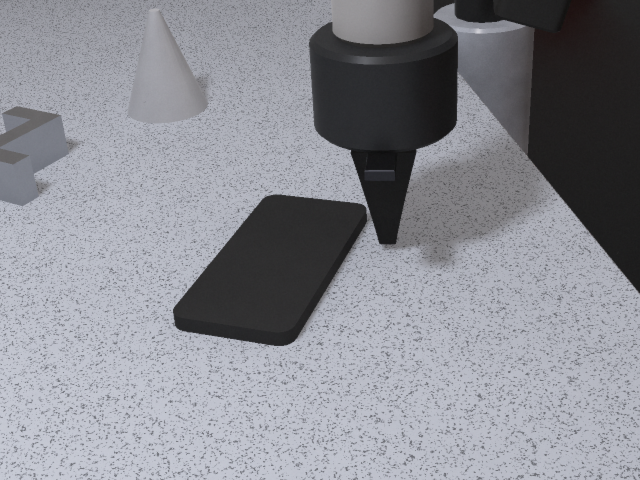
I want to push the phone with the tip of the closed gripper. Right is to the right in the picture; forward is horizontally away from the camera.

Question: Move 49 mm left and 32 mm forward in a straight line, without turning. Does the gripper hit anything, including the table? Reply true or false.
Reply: true
